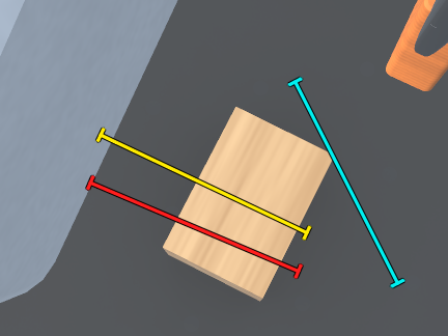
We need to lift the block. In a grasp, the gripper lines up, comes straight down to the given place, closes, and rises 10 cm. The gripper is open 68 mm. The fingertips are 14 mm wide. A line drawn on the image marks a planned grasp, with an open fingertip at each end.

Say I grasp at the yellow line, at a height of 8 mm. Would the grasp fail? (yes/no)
no
